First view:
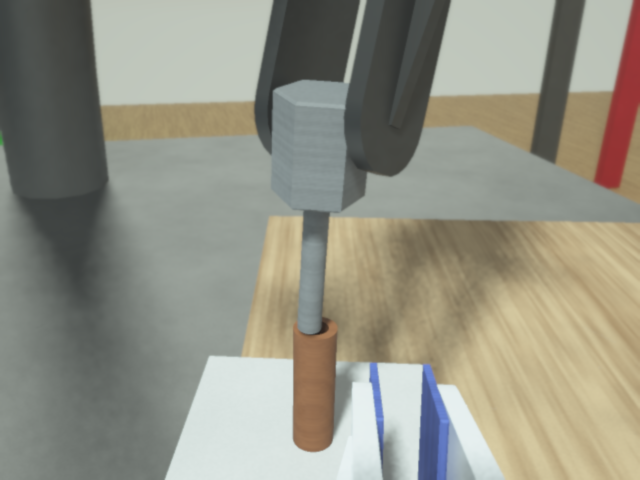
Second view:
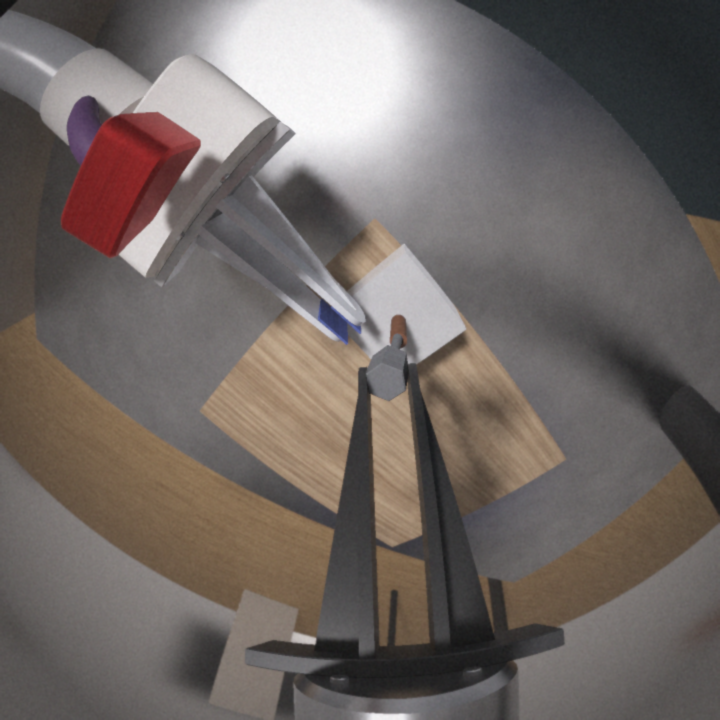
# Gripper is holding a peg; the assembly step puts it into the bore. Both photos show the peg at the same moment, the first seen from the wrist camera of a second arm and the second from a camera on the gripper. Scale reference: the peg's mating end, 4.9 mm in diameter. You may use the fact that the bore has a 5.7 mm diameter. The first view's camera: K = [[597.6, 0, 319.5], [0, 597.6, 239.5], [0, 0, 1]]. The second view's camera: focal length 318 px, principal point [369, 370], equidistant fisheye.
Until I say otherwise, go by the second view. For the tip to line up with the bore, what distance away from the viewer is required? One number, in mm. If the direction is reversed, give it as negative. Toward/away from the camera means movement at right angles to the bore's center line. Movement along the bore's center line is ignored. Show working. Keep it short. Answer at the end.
The second view: tip at [397, 338], bore at [398, 341]
The first view: tip at [309, 326], bore at [315, 327]
Let g be the gap along the axis, d the offset away from the second view's camera, and s the offset to the right in the second view
s ≈ -0.4 mm
In the second view it looks -1.5 mm out along the axis: 0.4 g + 0.91 d = -1.5
In the first view it looks 0.2 mm out along the axis: 0.85 g + 0.39 d + 0.36 s = 0.2
Solving: g = 1.5 mm, d = -2.3 mm
Final answer: 2.3
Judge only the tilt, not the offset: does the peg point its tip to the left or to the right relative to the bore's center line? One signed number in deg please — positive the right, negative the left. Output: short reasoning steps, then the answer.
Tip at [397, 338]
30 mm back along its center line: [390, 362]
If it were straight, that would be at [397, 365]
The difference has a component of 6.2 px to the left
At about 2.3 px/mm, that's 6.2 / 2.3 = 2.7 mm
Its rear end leans asin(2.7 / 30) = 5° that way, so its tip points to the right
Final answer: 5
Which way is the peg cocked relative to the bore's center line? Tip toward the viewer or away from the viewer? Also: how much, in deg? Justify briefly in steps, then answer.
Tip at [397, 338]
30 mm back along its center line: [390, 362]
If it were straight, that would be at [397, 365]
The difference has a component of 2.5 px toward the viewer
At about 2.03 px/mm, that's 2.5 / 2.03 = 1.2 mm
Its rear end leans asin(1.2 / 30) = 2° that way, so its tip points away from the viewer
Final answer: 2° away
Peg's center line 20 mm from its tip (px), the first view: [314, 241]
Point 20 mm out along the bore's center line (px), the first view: [317, 240]
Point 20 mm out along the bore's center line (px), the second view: [398, 358]
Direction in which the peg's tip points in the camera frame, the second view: [0.18, -0.45, 0.88]
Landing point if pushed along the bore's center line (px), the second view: [397, 337]
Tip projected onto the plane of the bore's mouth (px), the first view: [309, 332]
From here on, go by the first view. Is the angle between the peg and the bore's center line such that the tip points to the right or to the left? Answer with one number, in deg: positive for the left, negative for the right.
2
